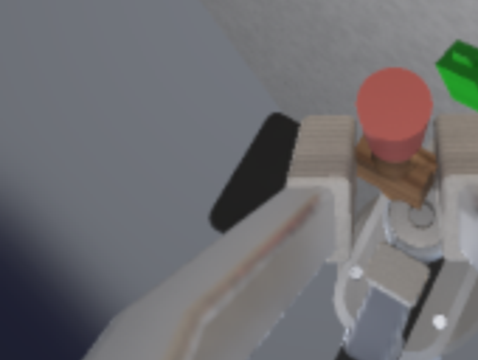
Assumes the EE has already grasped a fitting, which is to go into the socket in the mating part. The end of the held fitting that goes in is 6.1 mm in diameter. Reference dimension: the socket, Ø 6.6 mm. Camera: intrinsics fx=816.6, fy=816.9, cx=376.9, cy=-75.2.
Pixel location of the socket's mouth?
[421, 213]
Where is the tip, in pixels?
[395, 186]
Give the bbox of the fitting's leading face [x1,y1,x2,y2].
[380, 171, 410, 201]
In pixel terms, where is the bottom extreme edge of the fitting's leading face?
[395, 201]
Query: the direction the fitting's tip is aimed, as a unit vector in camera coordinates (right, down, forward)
[0.02, 0.54, 0.84]
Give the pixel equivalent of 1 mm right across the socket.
3.8
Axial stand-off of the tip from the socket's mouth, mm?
Can't tell exactly from nearly end-on: about 39 to 63 mm. A side view would settle it.
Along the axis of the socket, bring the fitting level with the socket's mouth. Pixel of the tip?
[398, 221]
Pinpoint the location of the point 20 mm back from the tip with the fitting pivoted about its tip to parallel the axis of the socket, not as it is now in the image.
[394, 166]
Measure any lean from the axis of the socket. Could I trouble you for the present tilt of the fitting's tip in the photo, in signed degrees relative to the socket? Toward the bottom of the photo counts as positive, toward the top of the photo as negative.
+5°
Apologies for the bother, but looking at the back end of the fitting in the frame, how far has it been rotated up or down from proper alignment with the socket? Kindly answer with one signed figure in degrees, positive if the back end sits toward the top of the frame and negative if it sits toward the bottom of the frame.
+5°
